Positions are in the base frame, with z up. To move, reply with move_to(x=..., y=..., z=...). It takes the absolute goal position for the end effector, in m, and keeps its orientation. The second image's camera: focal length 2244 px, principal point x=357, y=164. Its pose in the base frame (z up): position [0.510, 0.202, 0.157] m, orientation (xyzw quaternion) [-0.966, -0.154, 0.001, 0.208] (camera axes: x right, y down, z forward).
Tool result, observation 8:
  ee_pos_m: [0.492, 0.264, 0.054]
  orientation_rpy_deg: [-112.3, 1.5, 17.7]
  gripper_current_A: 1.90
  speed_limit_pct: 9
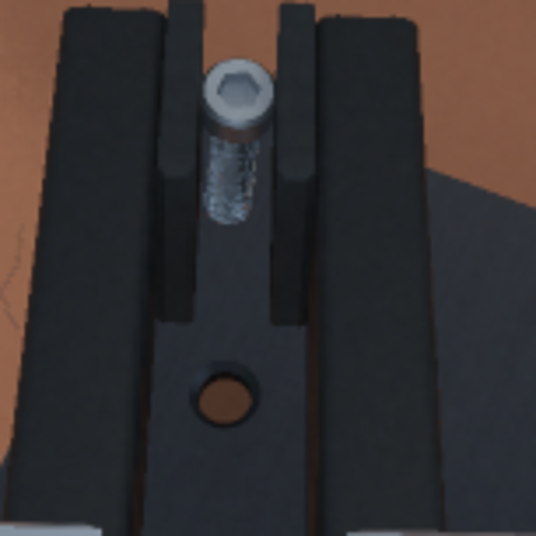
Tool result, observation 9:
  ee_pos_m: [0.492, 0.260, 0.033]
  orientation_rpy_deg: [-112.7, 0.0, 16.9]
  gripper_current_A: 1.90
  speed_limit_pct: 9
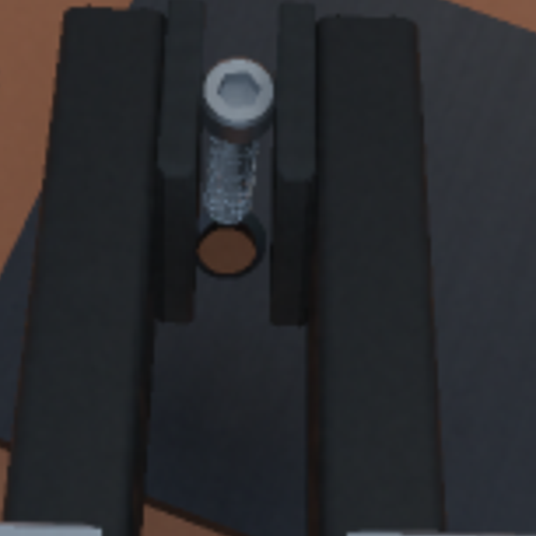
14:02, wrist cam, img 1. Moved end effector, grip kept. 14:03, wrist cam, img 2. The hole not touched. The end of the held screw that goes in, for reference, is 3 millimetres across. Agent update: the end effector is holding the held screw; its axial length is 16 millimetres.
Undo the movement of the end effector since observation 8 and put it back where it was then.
move_to(x=0.492, y=0.264, z=0.054)

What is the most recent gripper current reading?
1.90 A

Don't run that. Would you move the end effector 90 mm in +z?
move_to(x=0.492, y=0.260, z=0.123)

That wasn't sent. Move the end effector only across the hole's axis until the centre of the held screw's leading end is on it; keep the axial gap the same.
move_to(x=0.491, y=0.262, z=0.033)
